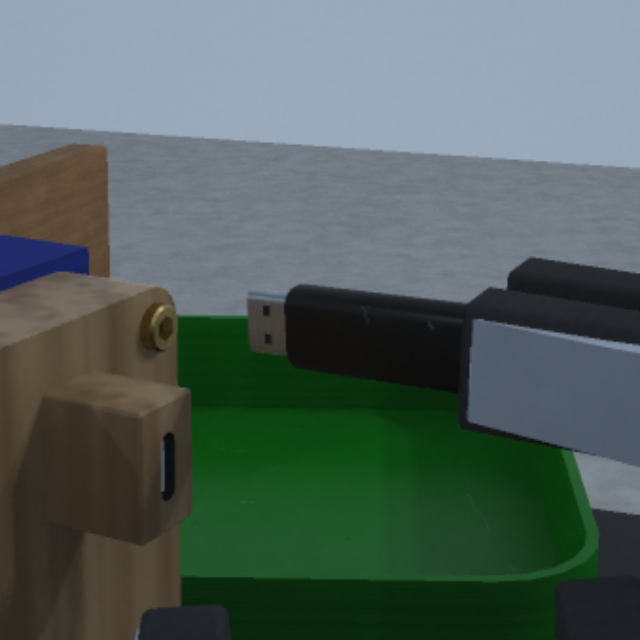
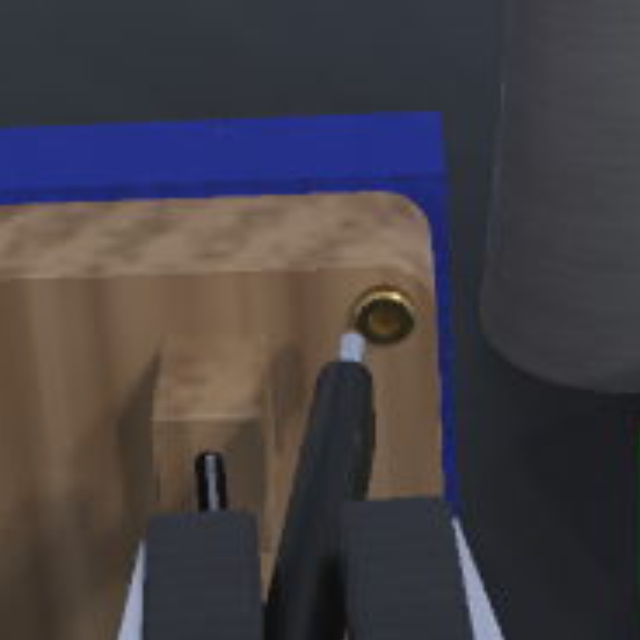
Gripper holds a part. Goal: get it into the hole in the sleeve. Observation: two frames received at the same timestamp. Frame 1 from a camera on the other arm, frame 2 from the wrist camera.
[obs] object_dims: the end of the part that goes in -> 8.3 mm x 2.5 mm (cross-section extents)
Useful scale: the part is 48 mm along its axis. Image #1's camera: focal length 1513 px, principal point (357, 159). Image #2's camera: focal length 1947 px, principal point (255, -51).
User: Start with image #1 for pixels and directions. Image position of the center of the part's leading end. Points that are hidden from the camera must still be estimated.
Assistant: (252, 319)
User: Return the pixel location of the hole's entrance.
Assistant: (168, 466)
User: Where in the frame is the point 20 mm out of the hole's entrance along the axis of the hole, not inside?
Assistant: (309, 498)
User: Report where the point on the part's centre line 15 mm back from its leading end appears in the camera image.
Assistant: (349, 332)
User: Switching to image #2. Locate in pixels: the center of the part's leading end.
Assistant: (354, 369)
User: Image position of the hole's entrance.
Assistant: (211, 487)
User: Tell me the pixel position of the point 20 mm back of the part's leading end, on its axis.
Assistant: (332, 486)
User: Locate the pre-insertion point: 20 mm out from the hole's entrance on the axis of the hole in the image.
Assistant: (197, 621)
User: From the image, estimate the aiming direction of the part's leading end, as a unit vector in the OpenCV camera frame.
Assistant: [0.15, -0.30, 0.94]
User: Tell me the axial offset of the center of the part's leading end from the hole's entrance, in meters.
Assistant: 0.0029
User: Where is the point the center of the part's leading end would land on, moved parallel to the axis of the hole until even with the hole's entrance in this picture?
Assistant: (354, 353)
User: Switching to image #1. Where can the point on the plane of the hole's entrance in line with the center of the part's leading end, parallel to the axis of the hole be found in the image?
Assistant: (233, 316)
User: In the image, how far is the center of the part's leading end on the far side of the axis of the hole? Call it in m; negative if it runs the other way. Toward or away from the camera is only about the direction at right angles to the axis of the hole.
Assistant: 0.0081
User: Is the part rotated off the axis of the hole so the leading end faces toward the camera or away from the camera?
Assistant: Away
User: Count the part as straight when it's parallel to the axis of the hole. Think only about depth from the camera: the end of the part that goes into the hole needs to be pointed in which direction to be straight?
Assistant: Toward the camera
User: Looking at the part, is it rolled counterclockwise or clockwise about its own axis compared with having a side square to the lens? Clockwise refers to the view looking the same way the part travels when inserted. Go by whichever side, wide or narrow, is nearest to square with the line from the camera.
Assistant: Counterclockwise
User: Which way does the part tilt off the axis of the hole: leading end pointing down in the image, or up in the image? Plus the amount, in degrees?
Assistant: 1° down
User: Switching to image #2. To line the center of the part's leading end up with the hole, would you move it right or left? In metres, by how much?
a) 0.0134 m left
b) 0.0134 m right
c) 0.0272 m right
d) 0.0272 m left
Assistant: a
